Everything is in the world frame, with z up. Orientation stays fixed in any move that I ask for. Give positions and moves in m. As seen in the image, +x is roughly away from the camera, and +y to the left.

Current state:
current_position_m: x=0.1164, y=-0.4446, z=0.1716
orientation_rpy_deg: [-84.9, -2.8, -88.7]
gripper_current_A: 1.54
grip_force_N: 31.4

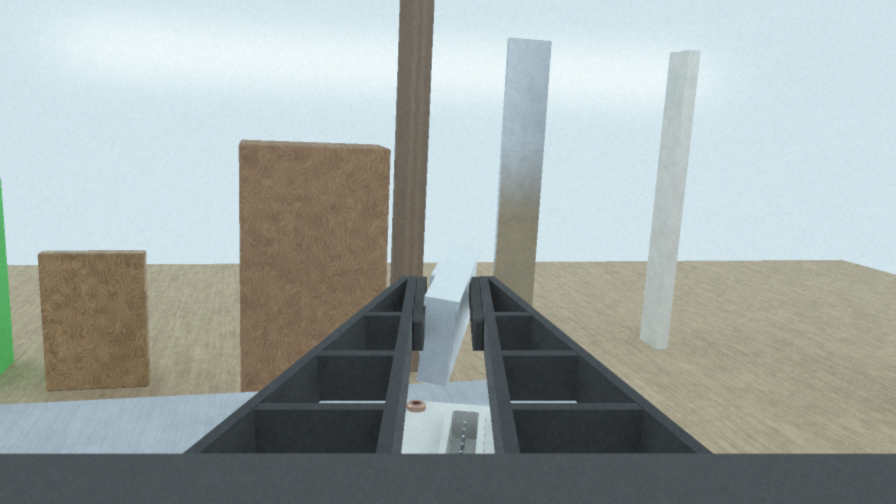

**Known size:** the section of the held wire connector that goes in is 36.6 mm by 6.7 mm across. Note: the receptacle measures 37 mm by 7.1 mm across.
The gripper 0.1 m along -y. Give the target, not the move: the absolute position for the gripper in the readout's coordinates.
x=0.1164, y=-0.5446, z=0.1716

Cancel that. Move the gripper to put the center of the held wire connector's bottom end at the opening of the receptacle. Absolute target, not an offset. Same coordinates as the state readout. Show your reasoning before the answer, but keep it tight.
Now at x=0.1164, y=-0.4446, z=0.1716
Move by x=0.0023, y=-0.0053, z=-0.0245
x: 0.1164 + 0.0023 = 0.1187
y: -0.4446 - 0.0053 = -0.4499
z: 0.1716 - 0.0245 = 0.1471
Answer: x=0.1187, y=-0.4499, z=0.1471
